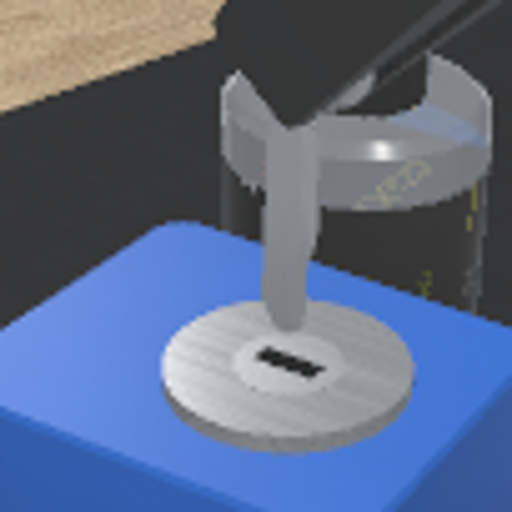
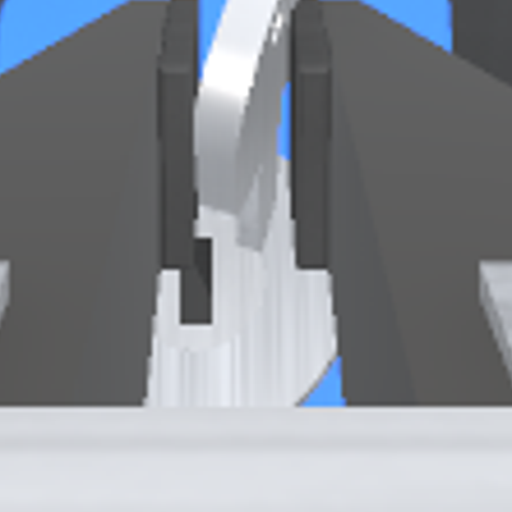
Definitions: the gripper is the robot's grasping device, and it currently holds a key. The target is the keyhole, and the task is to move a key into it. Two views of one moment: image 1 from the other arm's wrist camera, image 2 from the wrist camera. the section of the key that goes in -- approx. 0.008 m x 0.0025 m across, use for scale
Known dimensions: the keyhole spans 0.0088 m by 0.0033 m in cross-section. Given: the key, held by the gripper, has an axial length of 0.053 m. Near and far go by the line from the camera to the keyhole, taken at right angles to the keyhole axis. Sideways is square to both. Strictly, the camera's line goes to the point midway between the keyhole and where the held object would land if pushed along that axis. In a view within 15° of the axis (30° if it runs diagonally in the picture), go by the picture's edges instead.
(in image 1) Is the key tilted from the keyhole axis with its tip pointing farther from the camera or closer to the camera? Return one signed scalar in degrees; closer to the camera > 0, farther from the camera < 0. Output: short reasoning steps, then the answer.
If it were straight, the key would be seen about 58° from end-on
It's seen about 65° from end-on
Its tail end leans 65 - 58 = 7° farther from the camera, so its tip points closer to the camera
Answer: 7
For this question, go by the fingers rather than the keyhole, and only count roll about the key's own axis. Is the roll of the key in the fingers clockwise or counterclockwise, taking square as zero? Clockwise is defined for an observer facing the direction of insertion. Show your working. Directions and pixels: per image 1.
Across its tip, its midline runs from (280, 330) to (295, 325)
Square in the fingers, that would run from (282, 331) to (293, 324)
So it's rolled about 17° clockwise
Answer: clockwise
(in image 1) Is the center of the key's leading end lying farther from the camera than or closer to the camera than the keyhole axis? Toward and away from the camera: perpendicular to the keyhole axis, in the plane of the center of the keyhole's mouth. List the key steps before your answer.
Image 1: tip at (288, 328), keyhole at (289, 363)
Image 2: tip at (253, 238), keyhole at (196, 280)
Let g be the gap along the axis, d the offset away from image 1's camera, and s the offset to the right in image 1
s ≈ -0.2 mm
In image 1 it looks 4.5 mm out along the axis: 0.83 g + 0.55 d = 4.5
In image 2 it looks 7.1 mm across the axis (right is positive): 1.0 d + 0.08 s = 7.1
Solving: g = 0.7 mm, d = 7.1 mm
Answer: farther
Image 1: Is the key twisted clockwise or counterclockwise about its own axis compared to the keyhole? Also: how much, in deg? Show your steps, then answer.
Across its tip, its midline runs from (280, 330) to (295, 325)
Matched to the keyhole, that would run from (282, 331) to (293, 324)
So it's rolled about 17° clockwise
Answer: 17 degrees clockwise
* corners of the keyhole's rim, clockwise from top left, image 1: (252, 358), (266, 346), (325, 367), (312, 379)
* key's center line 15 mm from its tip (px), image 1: (293, 219)
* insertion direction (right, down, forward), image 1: [-0.09, 0.83, 0.56]
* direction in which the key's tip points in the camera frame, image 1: [-0.11, 0.89, 0.45]
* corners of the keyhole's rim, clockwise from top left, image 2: (181, 238), (212, 237), (211, 324), (179, 325)
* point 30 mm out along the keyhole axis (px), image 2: (144, 180)
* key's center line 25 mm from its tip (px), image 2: (254, 140)
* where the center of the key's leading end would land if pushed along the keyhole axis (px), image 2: (254, 240)
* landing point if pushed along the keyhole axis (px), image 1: (288, 332)
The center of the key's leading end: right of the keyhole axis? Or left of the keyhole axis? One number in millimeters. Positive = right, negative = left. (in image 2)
7.0
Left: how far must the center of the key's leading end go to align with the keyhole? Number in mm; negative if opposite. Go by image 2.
7.0
